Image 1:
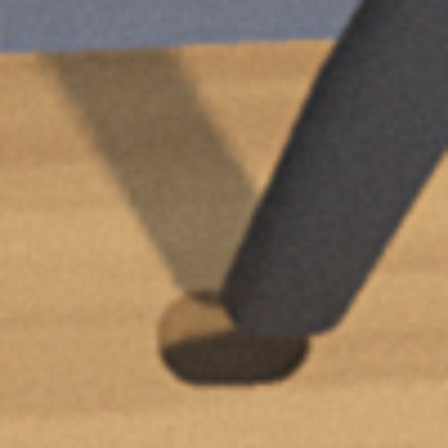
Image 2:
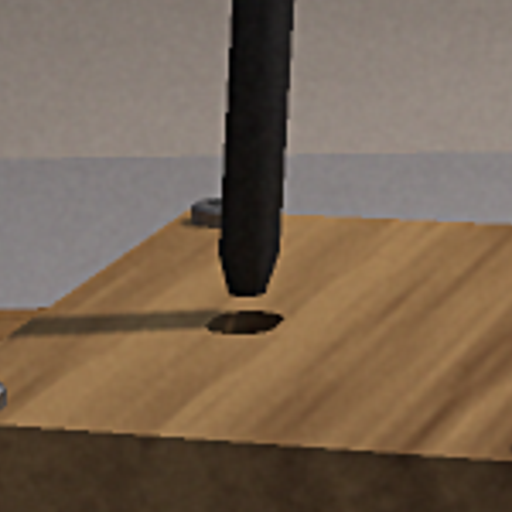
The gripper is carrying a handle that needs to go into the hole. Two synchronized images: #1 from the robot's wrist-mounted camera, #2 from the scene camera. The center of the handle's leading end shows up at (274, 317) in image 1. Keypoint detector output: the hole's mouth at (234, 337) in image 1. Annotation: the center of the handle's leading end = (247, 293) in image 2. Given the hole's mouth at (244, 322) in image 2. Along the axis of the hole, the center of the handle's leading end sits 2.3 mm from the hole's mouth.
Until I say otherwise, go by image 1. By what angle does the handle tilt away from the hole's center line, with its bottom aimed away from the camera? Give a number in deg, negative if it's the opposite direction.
-1.0
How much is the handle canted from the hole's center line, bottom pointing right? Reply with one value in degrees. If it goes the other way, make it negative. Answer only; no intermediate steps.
-6.1
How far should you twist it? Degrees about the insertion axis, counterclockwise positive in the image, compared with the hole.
+3.9
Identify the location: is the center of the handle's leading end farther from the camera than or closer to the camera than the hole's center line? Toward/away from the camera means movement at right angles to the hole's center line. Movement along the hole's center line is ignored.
Farther
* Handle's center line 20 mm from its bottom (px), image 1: (328, 215)
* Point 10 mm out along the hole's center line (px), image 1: (239, 290)
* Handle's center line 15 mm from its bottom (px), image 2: (255, 141)
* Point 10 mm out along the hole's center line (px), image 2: (247, 222)
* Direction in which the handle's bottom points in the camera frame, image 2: [0.00, 0.96, 0.27]
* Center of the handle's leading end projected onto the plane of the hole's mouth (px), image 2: (246, 316)
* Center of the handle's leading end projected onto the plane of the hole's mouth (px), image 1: (272, 327)
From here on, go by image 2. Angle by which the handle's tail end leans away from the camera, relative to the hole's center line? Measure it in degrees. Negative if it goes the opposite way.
5.9
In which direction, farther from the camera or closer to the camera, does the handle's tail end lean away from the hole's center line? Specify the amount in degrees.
5.9° farther
